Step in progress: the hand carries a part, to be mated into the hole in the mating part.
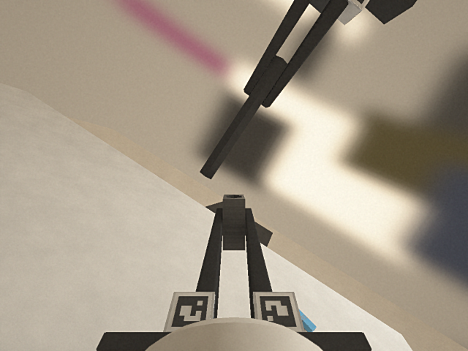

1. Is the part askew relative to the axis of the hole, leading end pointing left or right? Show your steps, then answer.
Leading end at (205, 175)
50 mm back along its center line: (248, 111)
If it were straight, that would be at (204, 98)
The difference has a component of 43.0 px right
At about 1.56 px/mm, that's 43.0 / 1.56 = 27.6 mm
Its rear end leans asin(27.6 / 50) = 34° that way, so its leading end points left
So: Left
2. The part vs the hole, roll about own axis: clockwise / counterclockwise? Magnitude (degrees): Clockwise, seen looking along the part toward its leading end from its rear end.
Can't tell exactly from this view: somewhere between 4° clockwise and 25° counterclockwise. I'd look again from closer, or from another side.
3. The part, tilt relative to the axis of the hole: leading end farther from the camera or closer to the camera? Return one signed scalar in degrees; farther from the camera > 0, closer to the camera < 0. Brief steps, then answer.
If it were straight, the part would be seen about 85° from end-on
It's seen about 78° from end-on
Its rear end leans 85 - 78 = 7° closer to the camera, so its leading end points farther from the camera
So: 7
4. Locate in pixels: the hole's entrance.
(233, 196)
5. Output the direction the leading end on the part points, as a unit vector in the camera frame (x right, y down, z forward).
[-0.56, 0.82, 0.14]
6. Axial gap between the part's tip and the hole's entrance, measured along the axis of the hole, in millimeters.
14.7 mm
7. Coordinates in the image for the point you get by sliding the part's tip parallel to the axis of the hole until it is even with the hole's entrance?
(206, 196)
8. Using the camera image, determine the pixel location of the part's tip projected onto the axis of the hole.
(233, 175)
